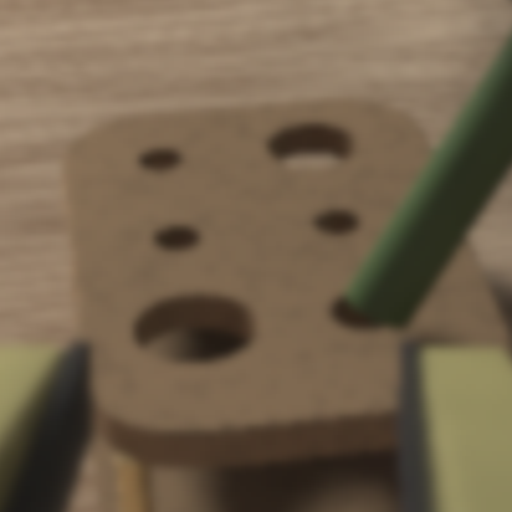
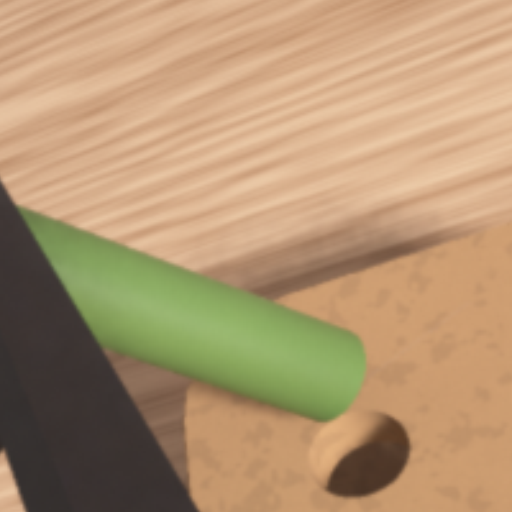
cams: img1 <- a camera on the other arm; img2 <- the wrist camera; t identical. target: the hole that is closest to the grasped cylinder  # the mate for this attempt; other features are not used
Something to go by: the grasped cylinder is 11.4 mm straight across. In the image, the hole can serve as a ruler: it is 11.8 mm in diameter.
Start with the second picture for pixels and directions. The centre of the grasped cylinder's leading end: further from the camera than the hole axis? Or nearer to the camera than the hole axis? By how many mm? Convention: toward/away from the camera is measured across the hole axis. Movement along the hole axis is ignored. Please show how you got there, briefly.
The second picture: tip at x=331, y=375, hole at x=358, y=453
The first picture: tip at x=376, y=308, hole at x=366, y=309
Let g be the gap along the axis, d the offset away from the second picture's camera, and s the offset to the right in the second picture
s ≈ 1.8 mm
In the second picture it looks 9.2 mm out along the axis: 0.59 g + 0.8 d - 0.01 s = 9.2
In the first picture it looks 0.2 mm out along the axis: 0.83 g - 0.5 d - 0.23 s = 0.2
Solving: g = 5.3 mm, d = 7.6 mm
Answer: 7.6 mm further
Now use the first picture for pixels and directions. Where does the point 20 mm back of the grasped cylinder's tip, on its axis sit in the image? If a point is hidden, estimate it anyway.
x=444, y=205
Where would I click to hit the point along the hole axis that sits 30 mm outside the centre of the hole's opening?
x=365, y=145
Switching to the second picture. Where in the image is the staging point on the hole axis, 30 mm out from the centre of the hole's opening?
x=265, y=294
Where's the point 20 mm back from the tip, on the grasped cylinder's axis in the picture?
x=190, y=324
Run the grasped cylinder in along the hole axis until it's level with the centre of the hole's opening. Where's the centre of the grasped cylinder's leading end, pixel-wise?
x=346, y=400
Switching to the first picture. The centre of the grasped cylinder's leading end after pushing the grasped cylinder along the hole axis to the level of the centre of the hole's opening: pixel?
x=376, y=336
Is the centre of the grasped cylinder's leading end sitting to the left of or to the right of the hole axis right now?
right
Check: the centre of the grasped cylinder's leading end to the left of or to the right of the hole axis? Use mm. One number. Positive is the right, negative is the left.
1.6
